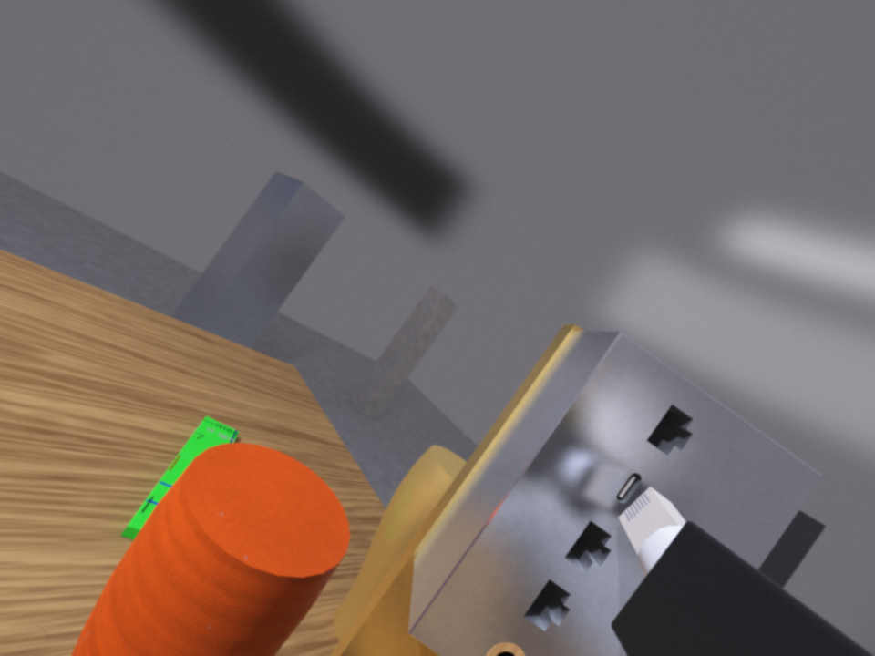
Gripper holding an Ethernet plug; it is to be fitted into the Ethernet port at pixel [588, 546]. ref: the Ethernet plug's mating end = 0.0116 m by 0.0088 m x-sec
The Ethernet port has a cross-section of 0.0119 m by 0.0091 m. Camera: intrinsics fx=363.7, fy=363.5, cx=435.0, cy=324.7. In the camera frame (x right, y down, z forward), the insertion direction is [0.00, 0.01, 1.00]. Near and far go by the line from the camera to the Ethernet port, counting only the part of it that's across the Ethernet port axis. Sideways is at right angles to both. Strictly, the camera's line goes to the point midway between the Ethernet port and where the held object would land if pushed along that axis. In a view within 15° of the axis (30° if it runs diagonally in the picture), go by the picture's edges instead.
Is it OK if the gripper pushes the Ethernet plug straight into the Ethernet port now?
Not yet. Swing the Ethernet plug's back end 13 degrees right, pivoting on its tip. Shift the Ethernet plug 17 mm left. Then guide it straight in.
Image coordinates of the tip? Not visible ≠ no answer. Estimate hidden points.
(644, 509)
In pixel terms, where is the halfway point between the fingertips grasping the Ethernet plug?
(721, 628)
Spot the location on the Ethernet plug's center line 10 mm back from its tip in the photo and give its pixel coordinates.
(661, 537)
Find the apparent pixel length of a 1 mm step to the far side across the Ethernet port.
3.8
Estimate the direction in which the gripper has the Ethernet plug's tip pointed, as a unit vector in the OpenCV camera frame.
[0.15, -0.15, 0.98]
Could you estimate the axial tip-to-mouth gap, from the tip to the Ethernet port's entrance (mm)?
3
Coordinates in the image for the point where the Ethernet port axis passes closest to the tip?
(593, 554)
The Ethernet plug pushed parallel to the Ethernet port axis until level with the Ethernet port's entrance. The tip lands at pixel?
(637, 503)
